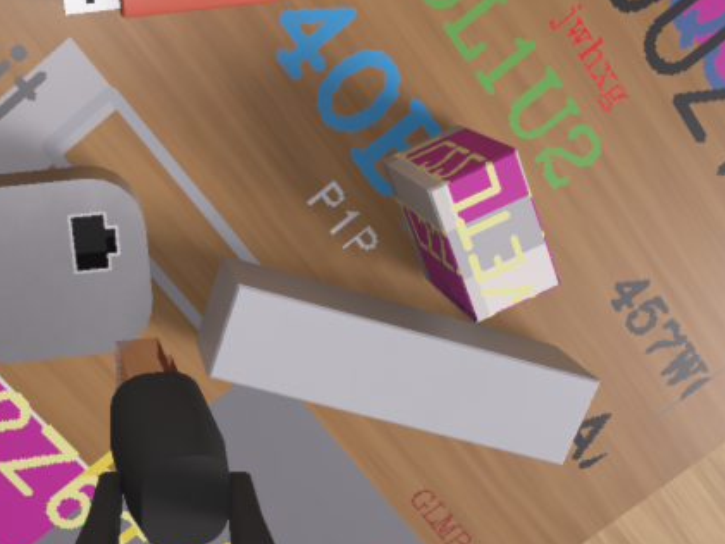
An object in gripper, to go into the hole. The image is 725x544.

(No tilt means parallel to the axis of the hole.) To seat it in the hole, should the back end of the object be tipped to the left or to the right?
left
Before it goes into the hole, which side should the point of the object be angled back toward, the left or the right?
It should be angled back toward the right.
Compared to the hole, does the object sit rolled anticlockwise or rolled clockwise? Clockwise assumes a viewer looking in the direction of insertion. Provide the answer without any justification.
Clockwise
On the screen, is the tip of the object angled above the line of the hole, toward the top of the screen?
Yes
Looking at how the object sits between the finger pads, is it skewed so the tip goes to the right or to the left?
Left
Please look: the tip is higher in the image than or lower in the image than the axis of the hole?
Lower
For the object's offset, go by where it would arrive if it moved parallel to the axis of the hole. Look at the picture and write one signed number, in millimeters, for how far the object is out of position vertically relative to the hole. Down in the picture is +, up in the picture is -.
+2.4 mm
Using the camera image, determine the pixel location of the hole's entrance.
(90, 243)
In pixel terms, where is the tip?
(136, 370)
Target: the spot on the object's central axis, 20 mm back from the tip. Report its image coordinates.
(162, 440)
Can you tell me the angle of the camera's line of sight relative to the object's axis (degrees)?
32
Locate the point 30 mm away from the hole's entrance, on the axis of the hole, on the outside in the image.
(92, 280)
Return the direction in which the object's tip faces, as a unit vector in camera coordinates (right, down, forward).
[-0.22, -0.49, 0.85]
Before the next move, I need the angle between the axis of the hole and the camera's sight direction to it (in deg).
14
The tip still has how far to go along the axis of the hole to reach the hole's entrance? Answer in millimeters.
Unclear when looking along the axis: probably 68 to 93 mm. A look from the side would settle it.
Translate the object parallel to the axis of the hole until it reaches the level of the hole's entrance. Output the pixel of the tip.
(117, 252)
